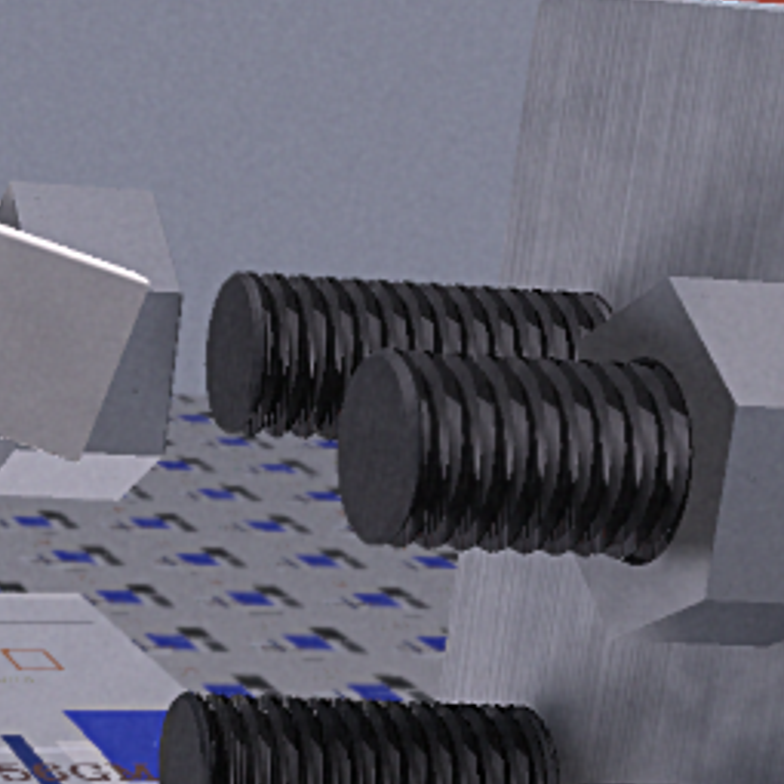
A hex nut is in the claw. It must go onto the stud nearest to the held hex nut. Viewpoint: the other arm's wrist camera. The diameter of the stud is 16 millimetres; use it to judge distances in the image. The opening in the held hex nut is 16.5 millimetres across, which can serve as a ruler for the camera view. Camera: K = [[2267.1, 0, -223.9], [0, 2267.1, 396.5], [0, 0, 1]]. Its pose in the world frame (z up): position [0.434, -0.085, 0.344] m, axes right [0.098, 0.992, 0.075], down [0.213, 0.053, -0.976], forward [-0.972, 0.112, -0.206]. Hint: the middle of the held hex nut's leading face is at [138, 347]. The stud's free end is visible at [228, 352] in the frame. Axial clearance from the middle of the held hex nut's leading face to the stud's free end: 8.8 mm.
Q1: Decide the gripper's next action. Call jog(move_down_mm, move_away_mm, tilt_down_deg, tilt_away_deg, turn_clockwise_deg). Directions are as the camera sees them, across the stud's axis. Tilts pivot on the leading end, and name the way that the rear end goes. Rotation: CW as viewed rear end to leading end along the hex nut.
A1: jog(0.0, 0.0, 0, 0, 0)
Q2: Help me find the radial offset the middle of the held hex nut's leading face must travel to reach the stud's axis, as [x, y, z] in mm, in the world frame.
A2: [0.0, 0.0, 0.0]
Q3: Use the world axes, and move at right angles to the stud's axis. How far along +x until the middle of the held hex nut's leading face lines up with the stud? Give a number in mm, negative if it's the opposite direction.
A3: 0.0
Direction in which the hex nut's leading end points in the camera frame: [0.99, 0.05, 0.11]
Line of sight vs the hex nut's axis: 75°
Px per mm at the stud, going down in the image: 10.6
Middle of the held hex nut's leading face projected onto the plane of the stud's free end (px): [228, 353]
